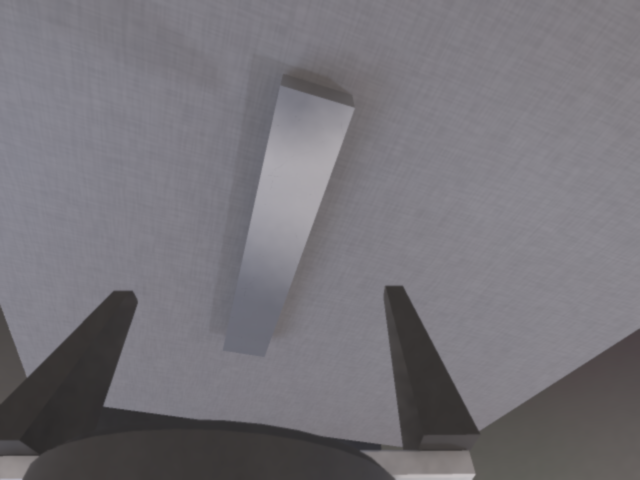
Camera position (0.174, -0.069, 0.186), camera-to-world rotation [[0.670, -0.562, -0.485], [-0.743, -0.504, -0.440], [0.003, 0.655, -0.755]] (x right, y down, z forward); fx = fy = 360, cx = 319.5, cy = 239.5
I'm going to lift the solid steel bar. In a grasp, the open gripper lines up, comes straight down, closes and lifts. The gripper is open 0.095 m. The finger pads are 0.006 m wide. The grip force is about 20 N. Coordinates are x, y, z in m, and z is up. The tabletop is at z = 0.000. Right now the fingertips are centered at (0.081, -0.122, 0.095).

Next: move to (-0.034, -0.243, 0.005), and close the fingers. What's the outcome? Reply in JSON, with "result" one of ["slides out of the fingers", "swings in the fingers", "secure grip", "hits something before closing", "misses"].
{"result": "hits something before closing"}

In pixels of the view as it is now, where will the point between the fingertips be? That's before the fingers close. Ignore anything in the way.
(307, 339)

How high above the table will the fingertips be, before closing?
0.005 m
